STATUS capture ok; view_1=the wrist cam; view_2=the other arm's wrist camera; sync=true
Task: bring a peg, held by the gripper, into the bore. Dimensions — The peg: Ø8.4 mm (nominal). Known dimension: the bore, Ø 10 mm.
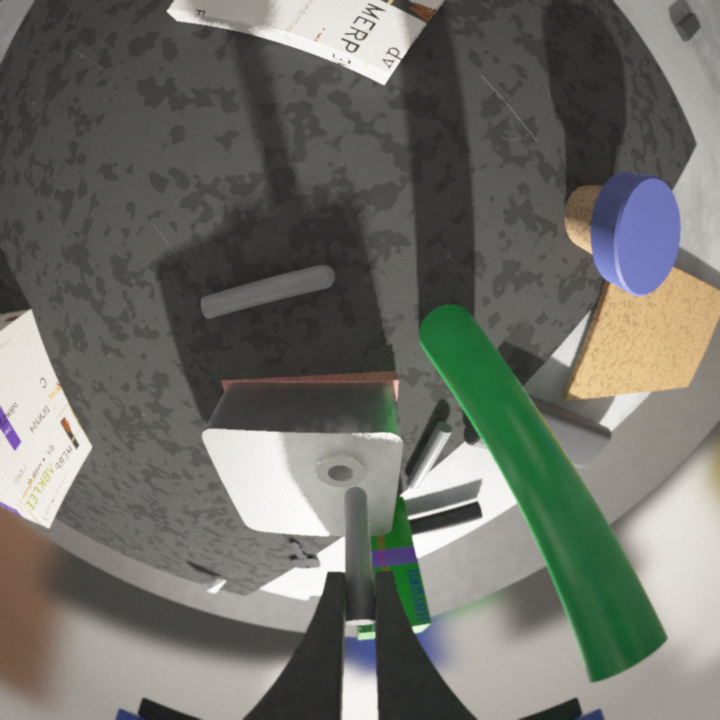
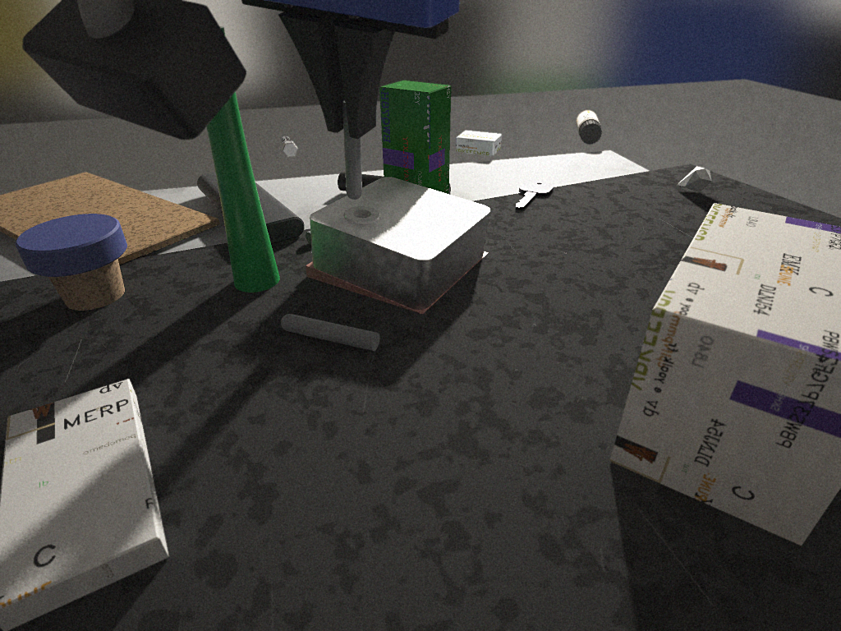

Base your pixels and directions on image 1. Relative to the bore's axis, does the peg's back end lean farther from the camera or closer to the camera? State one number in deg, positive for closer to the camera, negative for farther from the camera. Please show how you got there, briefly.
Tip at [355, 488]
30 mm back along its center line: [358, 564]
If it were straight, that would be at [354, 564]
The difference has a component of 0.2 px farther from the camera
At about 1.11 px/mm, that's 0.2 / 1.11 = 0.2 mm
Its back end leans asin(0.2 / 30) = 0° that way
So: 0

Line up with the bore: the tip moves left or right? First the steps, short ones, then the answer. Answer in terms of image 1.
Tip at [355, 488], bore at [340, 473]
Gap along the axis ≈ 6.6 mm
Pushed straight in, it lands at [355, 474]
Its miss has a component of 14.7 px right
Scale that way ≈ 2.66 px/mm
Offset = 14.7 / 2.66 = 5.5 mm
So: Left

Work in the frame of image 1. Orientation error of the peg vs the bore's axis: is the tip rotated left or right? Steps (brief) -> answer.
Tip at [355, 488]
30 mm back along its center line: [358, 564]
If it were straight, that would be at [354, 564]
The difference has a component of 3.9 px right
At about 3.27 px/mm, that's 3.9 / 3.27 = 1.2 mm
Its back end leans asin(1.2 / 30) = 2° that way, so its tip points left
So: Left

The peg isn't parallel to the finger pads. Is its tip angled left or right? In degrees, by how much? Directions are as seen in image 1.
2 degrees left
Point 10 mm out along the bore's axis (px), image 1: [339, 495]
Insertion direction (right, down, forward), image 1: [0.00, -0.53, 0.85]
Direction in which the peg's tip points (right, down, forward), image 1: [-0.04, -0.53, 0.85]
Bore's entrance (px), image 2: [362, 213]
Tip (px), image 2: [354, 199]
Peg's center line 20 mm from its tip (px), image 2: [353, 161]
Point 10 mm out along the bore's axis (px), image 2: [362, 196]
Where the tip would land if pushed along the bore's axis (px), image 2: [354, 210]
